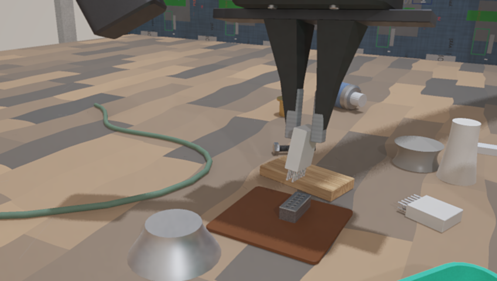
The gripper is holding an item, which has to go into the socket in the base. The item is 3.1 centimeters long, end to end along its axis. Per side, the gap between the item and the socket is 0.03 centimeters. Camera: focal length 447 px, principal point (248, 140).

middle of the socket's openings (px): (295, 200)
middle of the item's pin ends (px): (295, 177)
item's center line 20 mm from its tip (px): (303, 146)
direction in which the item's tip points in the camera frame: [-0.19, 0.95, 0.24]
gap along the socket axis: 14.8 mm
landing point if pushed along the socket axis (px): (294, 200)
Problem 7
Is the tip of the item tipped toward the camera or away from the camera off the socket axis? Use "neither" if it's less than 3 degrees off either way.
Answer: toward
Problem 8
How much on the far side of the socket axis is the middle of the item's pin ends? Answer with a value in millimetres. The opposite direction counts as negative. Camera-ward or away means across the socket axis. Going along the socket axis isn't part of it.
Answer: 0.5
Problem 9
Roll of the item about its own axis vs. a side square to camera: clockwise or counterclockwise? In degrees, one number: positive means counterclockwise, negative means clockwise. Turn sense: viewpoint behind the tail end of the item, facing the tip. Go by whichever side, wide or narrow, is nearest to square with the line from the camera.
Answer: -19
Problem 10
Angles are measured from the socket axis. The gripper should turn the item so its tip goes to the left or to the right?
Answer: So the tip goes to the right.
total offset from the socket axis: 1.1 mm
